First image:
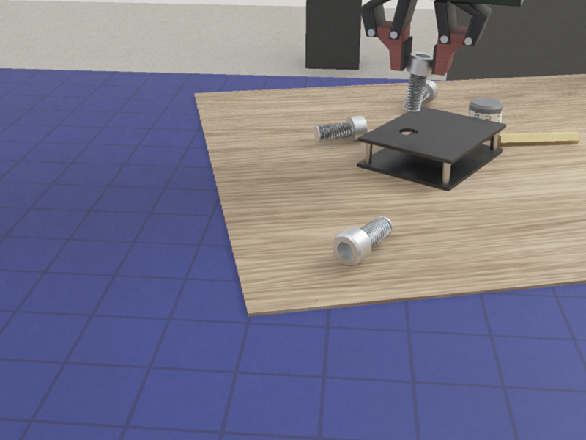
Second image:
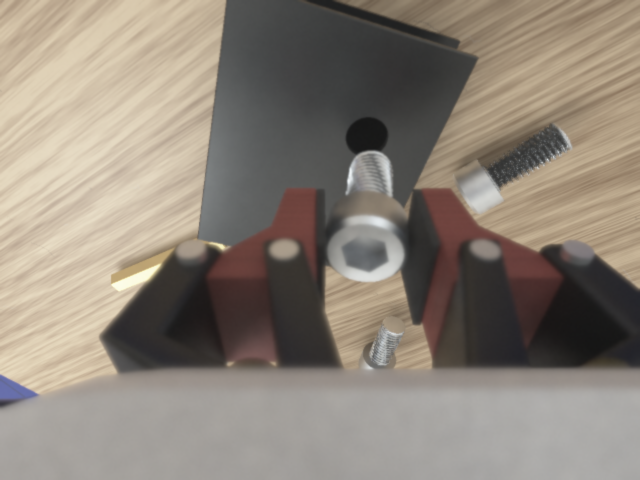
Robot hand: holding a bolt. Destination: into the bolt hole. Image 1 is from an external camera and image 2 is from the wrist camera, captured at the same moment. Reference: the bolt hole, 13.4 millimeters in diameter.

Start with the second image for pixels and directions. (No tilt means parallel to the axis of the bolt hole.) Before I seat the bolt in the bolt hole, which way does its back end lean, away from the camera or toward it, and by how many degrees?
Toward the camera, by 2 degrees.
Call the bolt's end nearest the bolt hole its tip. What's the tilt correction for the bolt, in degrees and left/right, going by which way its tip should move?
8° left
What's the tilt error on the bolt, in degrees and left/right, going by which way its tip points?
8° right
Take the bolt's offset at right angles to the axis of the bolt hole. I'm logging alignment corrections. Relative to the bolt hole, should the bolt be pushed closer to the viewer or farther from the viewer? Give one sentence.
It should be pushed closer to the viewer.
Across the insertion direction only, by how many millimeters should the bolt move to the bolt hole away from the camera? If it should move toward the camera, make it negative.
-2.3 mm
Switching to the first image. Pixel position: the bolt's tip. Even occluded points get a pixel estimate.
(411, 109)
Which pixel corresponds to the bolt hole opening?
(408, 131)
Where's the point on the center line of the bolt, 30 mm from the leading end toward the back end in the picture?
(420, 66)
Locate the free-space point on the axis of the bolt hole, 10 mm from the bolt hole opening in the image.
(409, 117)
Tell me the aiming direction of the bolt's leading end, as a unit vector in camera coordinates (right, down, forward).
[-0.13, 0.87, 0.48]
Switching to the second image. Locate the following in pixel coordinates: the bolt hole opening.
(366, 137)
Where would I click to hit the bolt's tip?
(371, 168)
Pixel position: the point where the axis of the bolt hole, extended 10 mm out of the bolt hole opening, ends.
(370, 152)
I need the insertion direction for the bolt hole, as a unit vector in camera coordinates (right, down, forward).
[0.00, -0.62, 0.79]
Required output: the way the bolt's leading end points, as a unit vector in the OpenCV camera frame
[0.14, -0.61, 0.78]
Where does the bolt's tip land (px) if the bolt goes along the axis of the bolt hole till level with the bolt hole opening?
(366, 144)
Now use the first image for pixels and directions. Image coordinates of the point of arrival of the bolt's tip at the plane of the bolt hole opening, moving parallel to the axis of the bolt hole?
(409, 130)
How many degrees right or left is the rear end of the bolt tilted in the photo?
8° right.
